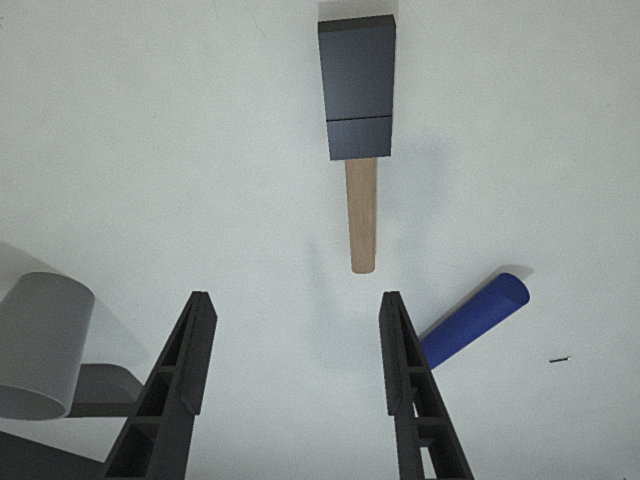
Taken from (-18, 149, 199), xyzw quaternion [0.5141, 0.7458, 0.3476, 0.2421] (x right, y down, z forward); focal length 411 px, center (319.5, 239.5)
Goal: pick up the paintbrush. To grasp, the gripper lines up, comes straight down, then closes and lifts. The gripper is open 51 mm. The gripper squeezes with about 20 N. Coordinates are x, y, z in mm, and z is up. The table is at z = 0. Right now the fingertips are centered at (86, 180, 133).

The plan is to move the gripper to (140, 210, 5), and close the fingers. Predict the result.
A finger hits the paintbrush on the way in.

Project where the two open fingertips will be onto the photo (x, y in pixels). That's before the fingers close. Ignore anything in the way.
(281, 175) and (364, 175)

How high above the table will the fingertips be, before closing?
5 mm

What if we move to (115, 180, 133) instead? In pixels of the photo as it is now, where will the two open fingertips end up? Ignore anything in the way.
(200, 342) and (344, 342)

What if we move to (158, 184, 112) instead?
(203, 340) and (312, 340)

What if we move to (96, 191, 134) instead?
(241, 327) and (397, 327)

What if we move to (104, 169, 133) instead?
(169, 323) and (325, 323)
